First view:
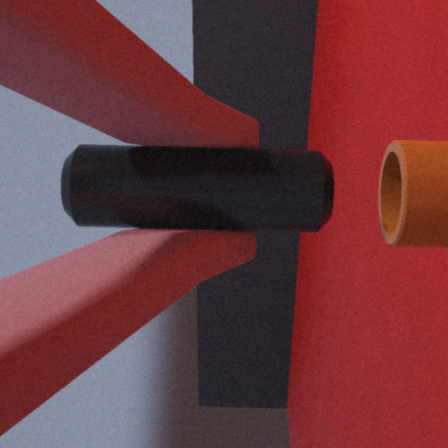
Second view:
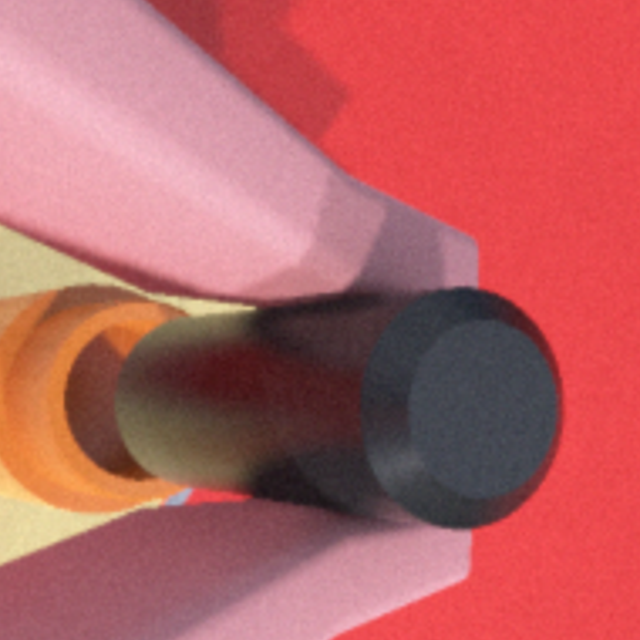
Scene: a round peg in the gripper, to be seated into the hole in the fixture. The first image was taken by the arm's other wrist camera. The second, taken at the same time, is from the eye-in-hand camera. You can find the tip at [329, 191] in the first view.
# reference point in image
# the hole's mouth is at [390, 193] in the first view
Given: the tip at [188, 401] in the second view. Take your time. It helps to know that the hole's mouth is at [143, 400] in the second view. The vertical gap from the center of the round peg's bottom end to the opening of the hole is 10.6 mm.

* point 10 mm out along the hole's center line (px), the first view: [332, 191]
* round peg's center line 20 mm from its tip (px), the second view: [293, 404]
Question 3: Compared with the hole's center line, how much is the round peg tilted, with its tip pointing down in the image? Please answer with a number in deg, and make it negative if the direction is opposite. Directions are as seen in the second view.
0
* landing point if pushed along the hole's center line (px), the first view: [390, 193]
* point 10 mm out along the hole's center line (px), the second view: [186, 401]
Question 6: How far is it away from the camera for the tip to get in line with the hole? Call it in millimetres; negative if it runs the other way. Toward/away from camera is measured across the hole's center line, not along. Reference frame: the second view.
0.0
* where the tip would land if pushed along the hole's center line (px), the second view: [143, 400]
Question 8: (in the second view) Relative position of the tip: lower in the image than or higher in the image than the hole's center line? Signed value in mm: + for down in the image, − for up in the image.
0.0
